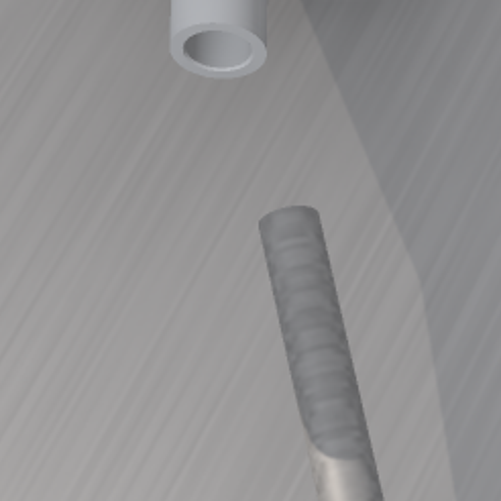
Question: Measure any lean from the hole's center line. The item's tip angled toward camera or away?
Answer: toward

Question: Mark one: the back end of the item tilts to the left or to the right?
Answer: right

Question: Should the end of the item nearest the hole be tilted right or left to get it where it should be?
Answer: right

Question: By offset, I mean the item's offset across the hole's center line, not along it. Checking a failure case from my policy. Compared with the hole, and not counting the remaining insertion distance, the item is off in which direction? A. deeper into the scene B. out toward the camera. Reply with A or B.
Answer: A

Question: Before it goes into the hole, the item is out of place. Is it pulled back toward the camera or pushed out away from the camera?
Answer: Pushed out

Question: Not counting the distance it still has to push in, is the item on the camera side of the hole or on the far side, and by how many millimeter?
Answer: On the far side, 2.8 mm.

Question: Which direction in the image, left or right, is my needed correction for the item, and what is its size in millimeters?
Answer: Left, 7.2 mm

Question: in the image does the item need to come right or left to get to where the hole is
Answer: left
